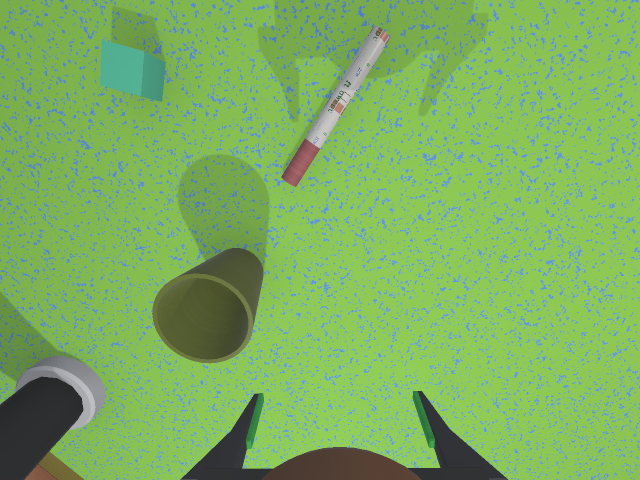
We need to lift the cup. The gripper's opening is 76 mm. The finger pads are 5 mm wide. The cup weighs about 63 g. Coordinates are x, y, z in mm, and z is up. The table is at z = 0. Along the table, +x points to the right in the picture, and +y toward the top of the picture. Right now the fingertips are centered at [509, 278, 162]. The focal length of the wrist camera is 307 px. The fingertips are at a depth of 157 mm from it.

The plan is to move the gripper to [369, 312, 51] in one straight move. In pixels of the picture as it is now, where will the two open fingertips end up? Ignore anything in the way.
[123, 257] and [212, 254]

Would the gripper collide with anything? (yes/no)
yes

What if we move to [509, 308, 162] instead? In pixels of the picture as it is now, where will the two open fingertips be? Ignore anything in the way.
[260, 345] and [418, 342]

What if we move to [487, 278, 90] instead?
[253, 320] and [355, 317]
